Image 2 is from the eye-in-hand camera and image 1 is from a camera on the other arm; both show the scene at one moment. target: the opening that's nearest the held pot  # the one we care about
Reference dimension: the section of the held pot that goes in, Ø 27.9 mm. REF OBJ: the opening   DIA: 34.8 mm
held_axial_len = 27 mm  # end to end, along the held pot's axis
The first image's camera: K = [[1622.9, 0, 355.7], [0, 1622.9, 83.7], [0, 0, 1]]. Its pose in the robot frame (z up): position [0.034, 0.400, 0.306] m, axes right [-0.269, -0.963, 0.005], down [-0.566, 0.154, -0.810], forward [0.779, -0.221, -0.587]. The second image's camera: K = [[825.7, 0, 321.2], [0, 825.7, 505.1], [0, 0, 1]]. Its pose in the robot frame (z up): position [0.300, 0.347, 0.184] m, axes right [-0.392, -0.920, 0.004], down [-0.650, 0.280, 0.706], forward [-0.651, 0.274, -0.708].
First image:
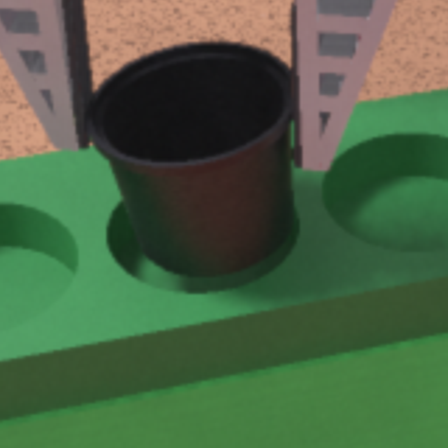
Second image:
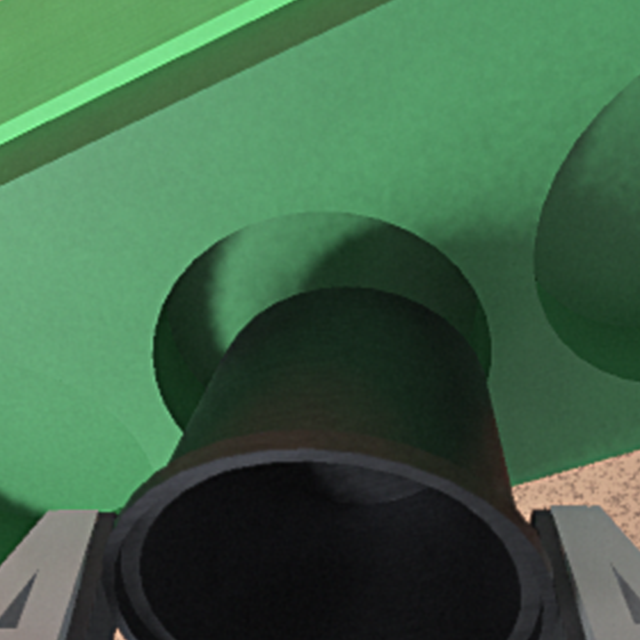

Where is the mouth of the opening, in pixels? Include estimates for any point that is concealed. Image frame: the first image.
(203, 226)

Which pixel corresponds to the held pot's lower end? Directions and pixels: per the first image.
(216, 224)

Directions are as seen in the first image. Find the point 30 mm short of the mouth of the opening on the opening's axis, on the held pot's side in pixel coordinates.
(194, 92)

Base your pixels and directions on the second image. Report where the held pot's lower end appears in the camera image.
(351, 407)

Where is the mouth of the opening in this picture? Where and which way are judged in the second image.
(322, 372)

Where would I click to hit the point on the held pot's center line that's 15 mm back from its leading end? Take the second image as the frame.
(338, 511)

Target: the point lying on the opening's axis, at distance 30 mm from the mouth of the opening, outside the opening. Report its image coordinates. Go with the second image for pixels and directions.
(323, 600)

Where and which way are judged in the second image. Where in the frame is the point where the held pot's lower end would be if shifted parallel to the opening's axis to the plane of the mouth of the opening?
(350, 390)

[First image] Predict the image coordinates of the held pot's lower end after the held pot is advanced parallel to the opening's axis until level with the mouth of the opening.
(216, 236)

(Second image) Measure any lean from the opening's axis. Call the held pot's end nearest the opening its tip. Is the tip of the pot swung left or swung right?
It's swung right.

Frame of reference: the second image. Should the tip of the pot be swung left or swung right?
It should be swung left.

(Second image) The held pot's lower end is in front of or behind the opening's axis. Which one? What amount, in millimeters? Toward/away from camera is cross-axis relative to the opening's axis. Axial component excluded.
2 mm behind
